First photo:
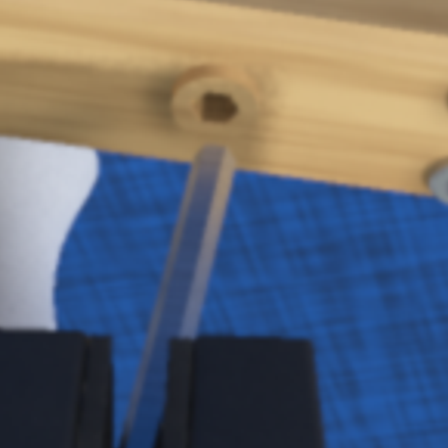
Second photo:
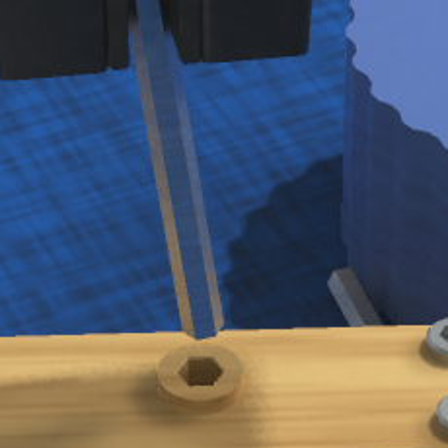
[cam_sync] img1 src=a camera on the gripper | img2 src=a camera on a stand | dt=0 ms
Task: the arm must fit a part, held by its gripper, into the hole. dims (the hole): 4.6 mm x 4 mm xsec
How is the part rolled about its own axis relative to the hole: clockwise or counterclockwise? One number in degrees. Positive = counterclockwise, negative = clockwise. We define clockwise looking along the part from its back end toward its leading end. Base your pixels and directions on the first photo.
7
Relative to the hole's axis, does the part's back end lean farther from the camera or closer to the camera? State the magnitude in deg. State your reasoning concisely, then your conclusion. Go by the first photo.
If it were straight, the part would be seen about 47° from end-on
It's seen about 42° from end-on
Its back end leans 47 - 42 = 5° closer to the camera, so its leading end points farther from the camera
Answer: 5° closer
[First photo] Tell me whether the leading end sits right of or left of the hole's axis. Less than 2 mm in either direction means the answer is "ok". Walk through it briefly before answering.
Leading end at (215, 157), hole at (215, 108)
Gap along the axis ≈ 5.9 mm
Pushed straight in, it lands at (218, 113)
Its miss has a component of 4.0 px right
Scale that way ≈ 10.34 px/mm
Offset = 4.0 / 10.34 = 0.4 mm
Answer: ok
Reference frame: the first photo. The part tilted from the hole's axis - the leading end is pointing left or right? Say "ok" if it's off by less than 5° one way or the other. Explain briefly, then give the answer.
Leading end at (215, 157)
30 mm back along its center line: (157, 390)
If it were straight, that would be at (196, 416)
The difference has a component of 40.4 px left
At about 11.91 px/mm, that's 40.4 / 11.91 = 3.4 mm
Its back end leans asin(3.4 / 30) = 7° that way, so its leading end points right
Answer: right
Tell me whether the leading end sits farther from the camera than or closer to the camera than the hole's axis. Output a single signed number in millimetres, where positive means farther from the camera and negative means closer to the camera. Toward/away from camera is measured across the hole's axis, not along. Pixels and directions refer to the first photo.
0.6
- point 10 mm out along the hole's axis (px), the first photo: (209, 185)
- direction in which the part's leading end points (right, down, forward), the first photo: [0.15, -0.63, 0.76]
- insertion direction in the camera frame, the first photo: [0.04, -0.72, 0.70]
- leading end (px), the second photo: (203, 329)
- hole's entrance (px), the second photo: (200, 371)
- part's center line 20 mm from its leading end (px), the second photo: (173, 157)
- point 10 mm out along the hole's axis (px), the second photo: (198, 293)
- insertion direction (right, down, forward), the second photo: [0.03, 0.78, 0.63]
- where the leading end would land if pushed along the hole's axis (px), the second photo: (204, 374)
